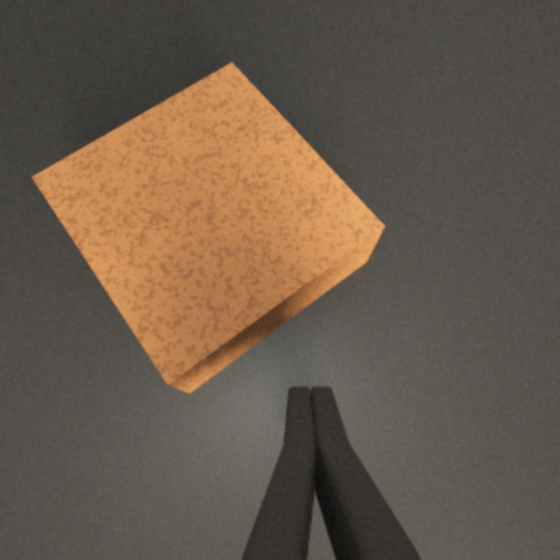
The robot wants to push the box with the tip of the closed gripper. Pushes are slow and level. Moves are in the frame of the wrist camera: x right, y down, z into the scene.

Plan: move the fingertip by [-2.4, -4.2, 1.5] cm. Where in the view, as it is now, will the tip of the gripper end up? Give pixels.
[242, 290]

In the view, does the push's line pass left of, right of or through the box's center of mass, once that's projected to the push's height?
Through it

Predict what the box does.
It slides along with almost no turn.
